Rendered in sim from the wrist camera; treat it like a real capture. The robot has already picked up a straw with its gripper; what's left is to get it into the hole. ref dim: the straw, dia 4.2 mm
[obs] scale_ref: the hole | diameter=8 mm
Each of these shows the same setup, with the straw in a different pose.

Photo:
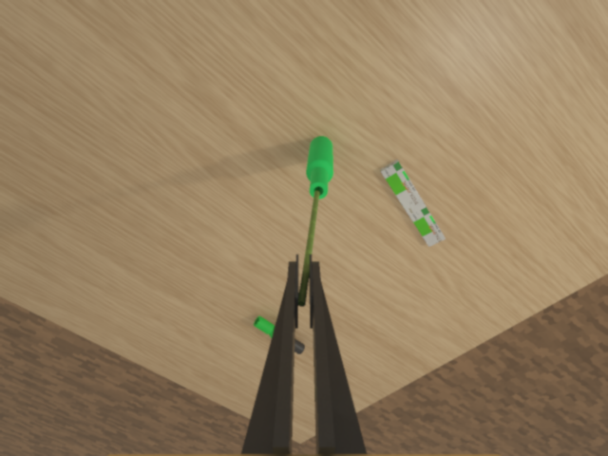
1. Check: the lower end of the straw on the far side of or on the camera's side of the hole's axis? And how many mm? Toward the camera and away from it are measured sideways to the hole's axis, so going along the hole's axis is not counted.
Camera's side, 1 mm

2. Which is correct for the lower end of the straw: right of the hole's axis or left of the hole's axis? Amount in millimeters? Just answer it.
Left, 1 mm

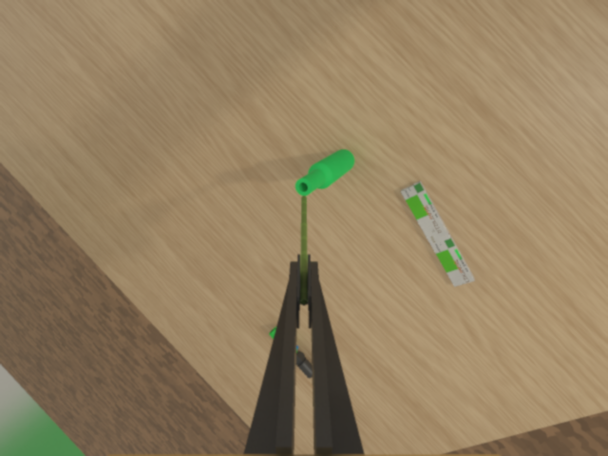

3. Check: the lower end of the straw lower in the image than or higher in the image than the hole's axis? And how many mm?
Lower, 5 mm

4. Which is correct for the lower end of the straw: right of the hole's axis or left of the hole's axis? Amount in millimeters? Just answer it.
Right, 5 mm

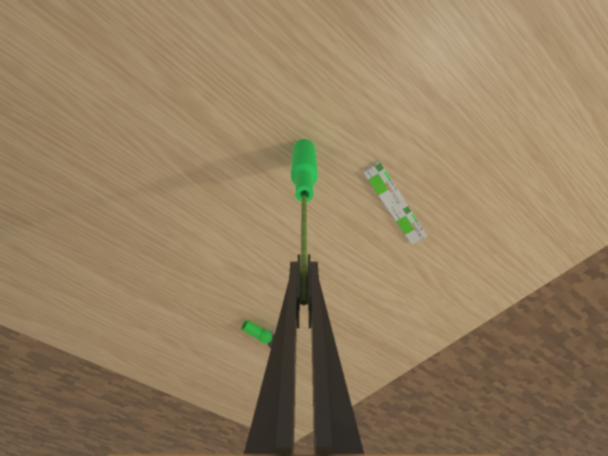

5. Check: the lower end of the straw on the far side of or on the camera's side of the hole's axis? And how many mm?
0 mm

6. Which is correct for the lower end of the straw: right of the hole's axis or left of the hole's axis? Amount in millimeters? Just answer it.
0 mm

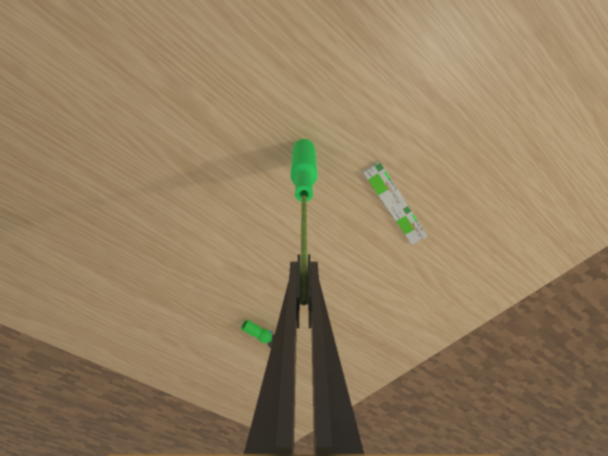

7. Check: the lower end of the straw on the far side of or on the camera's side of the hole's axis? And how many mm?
0 mm

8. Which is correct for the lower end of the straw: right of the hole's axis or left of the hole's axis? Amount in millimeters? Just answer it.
0 mm

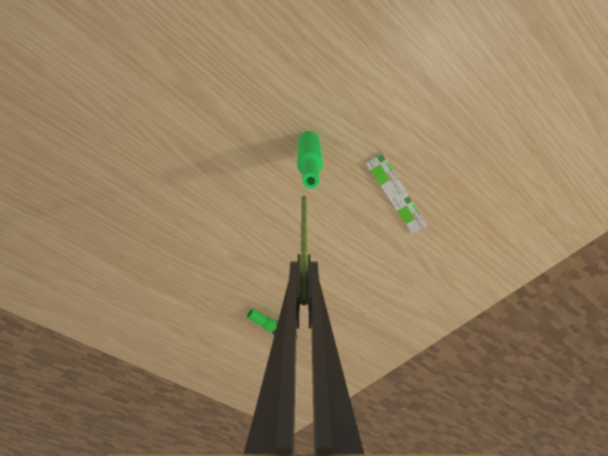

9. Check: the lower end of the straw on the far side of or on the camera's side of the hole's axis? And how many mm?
Far side, 3 mm

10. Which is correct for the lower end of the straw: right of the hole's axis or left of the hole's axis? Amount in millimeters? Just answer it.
Left, 6 mm

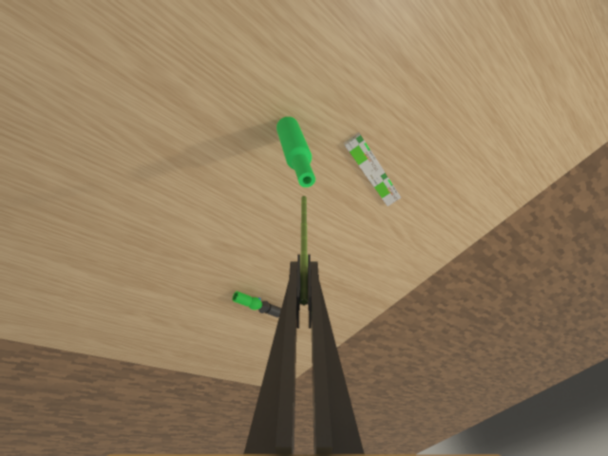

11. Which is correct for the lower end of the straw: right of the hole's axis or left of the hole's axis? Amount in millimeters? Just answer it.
Left, 7 mm

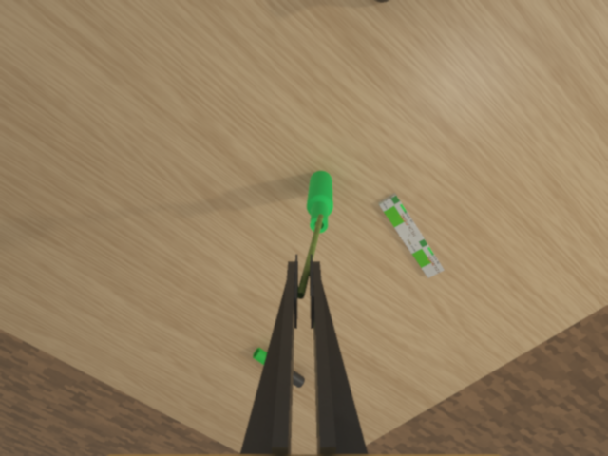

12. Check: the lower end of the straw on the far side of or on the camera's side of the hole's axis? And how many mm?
Camera's side, 8 mm

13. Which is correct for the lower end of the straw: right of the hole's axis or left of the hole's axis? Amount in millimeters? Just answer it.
Right, 1 mm
